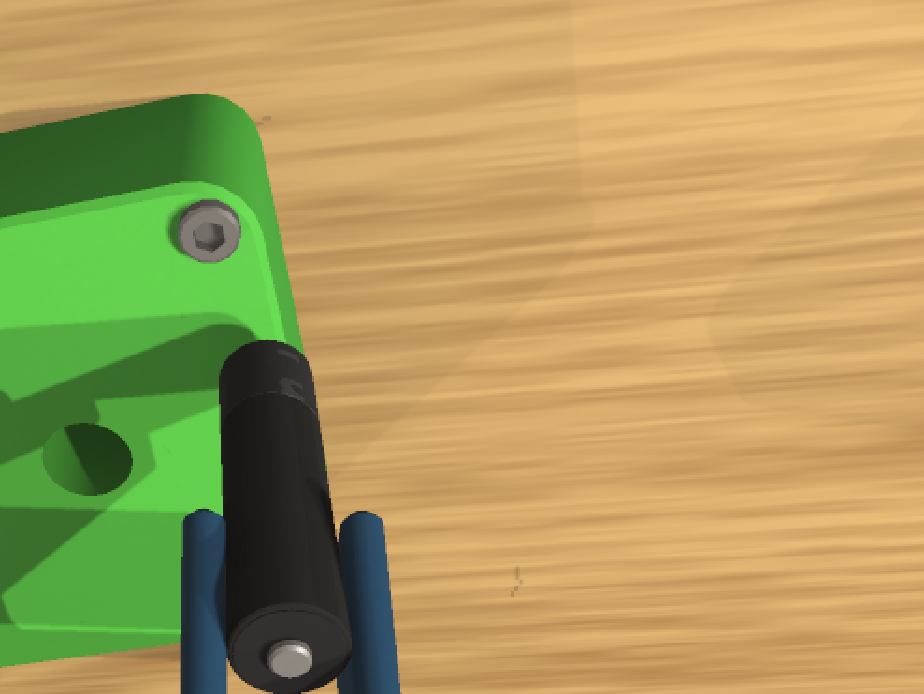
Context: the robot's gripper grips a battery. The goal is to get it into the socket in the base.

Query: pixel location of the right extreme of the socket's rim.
(132, 463)
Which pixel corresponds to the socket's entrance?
(87, 460)
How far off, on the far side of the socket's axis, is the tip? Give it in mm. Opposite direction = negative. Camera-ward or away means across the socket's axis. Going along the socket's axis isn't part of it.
-18.8
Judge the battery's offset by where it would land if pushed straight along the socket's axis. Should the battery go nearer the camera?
No
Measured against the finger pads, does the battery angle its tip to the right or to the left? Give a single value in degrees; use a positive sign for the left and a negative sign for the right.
0
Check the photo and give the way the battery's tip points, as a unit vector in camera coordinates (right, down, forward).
[0.01, -0.57, 0.82]
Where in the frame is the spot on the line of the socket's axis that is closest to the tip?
(81, 495)
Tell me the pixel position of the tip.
(265, 379)
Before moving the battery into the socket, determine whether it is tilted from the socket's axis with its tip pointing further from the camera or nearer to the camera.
Further
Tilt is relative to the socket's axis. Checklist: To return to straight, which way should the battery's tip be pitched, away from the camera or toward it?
The tip should be pitched 2° toward the camera.
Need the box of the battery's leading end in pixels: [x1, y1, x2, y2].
[220, 339, 310, 416]
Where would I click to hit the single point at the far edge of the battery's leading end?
(260, 416)
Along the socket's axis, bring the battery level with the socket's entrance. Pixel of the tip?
(264, 345)
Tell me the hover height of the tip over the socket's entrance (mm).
7.0 mm
